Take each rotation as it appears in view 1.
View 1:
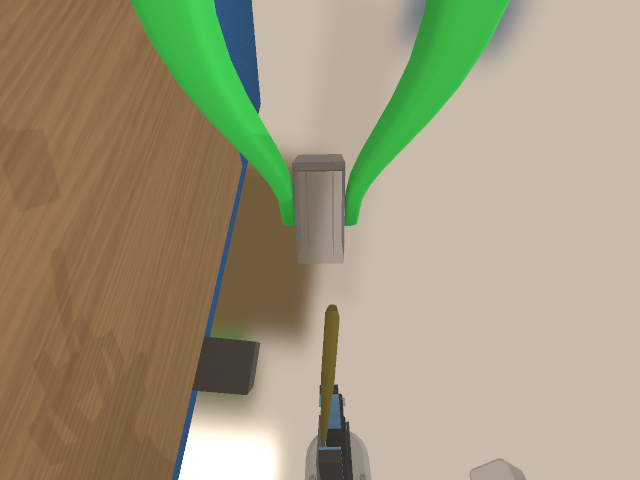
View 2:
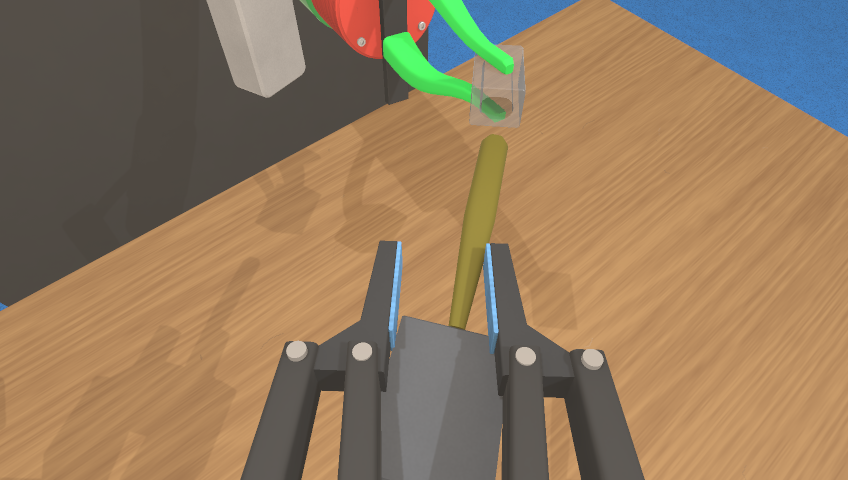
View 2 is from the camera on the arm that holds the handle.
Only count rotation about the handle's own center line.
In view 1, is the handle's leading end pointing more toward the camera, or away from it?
toward
